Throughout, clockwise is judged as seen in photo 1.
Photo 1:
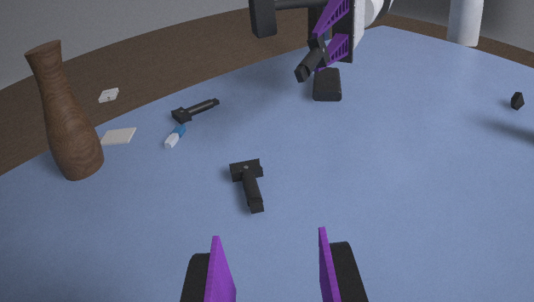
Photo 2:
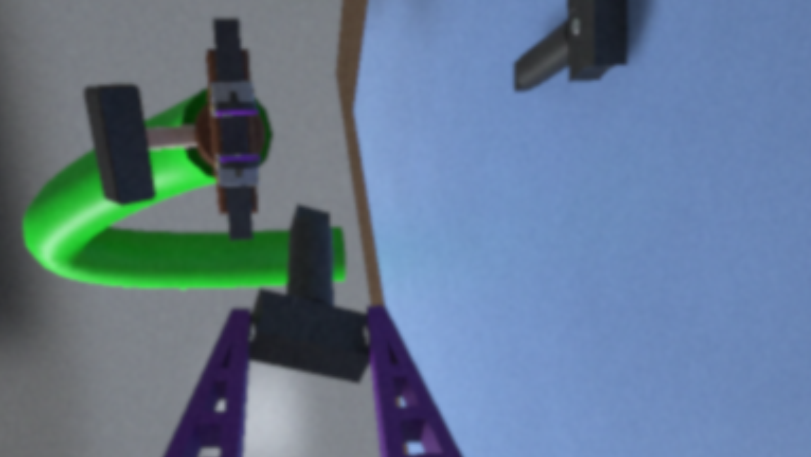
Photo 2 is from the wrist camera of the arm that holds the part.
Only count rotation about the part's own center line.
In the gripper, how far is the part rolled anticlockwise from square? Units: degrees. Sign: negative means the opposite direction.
18
